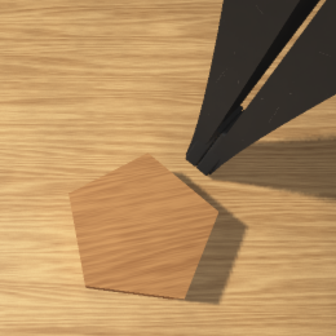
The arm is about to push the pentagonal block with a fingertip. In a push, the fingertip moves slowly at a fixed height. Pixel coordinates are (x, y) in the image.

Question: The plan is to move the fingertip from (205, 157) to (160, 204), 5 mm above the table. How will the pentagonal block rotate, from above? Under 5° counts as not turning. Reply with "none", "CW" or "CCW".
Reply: none
